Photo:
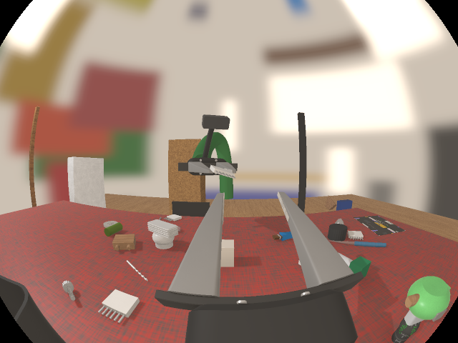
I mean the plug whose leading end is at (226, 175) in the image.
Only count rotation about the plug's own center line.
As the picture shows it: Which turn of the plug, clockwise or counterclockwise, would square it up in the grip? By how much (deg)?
counterclockwise, 17°

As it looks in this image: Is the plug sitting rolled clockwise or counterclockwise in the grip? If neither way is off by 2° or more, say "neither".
clockwise

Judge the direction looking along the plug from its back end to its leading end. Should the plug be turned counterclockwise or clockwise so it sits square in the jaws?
clockwise
